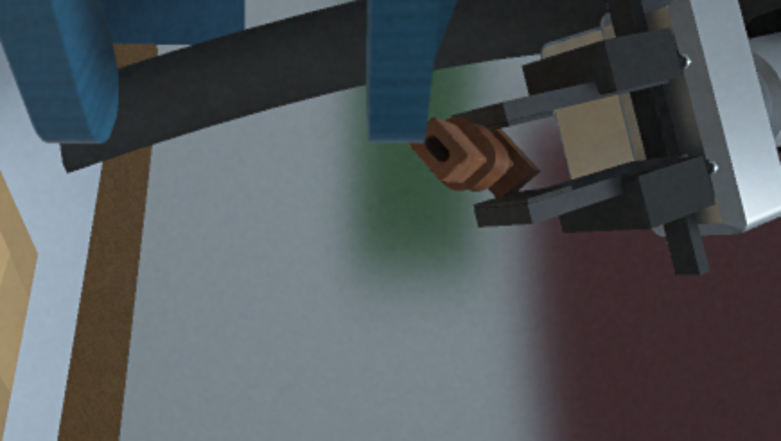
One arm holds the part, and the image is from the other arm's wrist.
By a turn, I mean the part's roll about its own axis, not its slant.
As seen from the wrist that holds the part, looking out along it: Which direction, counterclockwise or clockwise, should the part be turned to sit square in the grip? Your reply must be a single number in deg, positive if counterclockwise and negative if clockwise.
29.5
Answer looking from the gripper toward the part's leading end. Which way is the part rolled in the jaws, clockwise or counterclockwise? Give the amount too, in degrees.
clockwise, 29.5°
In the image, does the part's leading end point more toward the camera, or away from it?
toward
